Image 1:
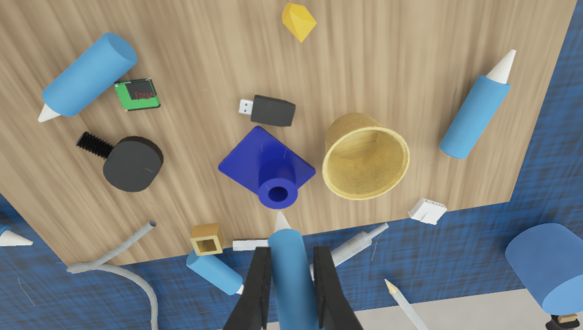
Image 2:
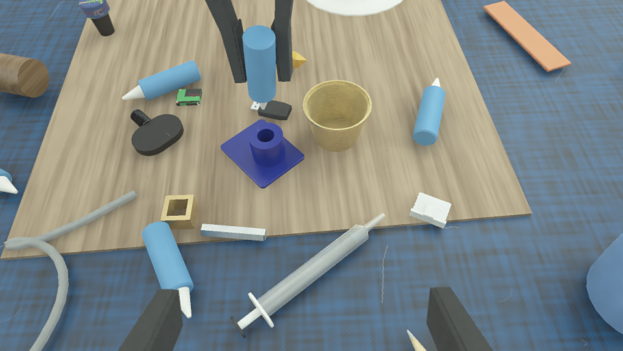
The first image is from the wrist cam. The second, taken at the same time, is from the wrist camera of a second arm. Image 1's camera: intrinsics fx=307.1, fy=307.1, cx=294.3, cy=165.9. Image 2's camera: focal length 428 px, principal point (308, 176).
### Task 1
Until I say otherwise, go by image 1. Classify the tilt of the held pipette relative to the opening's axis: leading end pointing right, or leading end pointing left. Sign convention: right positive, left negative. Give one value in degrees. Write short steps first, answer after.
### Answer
Leading end at (279, 212)
50 mm back along its center line: (298, 309)
If it were straight, that would be at (284, 302)
The difference has a component of 13.3 px right
At about 2.56 px/mm, that's 13.3 / 2.56 = 5.2 mm
Its tail end leans asin(5.2 / 50) = 6° that way, so its leading end points left
So: -6
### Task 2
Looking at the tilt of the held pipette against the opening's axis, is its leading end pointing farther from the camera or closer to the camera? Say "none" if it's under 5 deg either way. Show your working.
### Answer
If it were straight, the held pipette would be seen about 43° from end-on
It's seen about 51° from end-on
Its tail end leans 51 - 43 = 8° farther from the camera, so its leading end points closer to the camera
So: closer
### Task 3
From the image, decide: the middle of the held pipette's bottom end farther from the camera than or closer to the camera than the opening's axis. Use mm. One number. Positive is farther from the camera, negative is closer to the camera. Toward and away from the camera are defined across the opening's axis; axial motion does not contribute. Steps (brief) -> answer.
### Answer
Image 1: leading end at (279, 212), opening at (278, 194)
Image 2: leading end at (263, 108), opening at (265, 135)
Let g be the gap along the axis, d the offset away from image 1's camera, and s the offset to the right in image 1
s ≈ 0.2 mm
In image 1 it looks 9.4 mm out along the axis: 0.64 g + 0.77 d = 9.4
In image 2 it looks 17.2 mm out along the axis: 0.66 g - 0.73 d - 0.19 s = 17.2
Solving: g = 20.6 mm, d = -5.0 mm
So: -5.0
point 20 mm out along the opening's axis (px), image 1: (279, 218)
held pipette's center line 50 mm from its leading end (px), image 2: (259, 53)
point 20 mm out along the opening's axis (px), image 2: (261, 114)
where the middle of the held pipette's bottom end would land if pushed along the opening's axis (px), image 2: (266, 129)
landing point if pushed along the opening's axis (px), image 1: (278, 187)
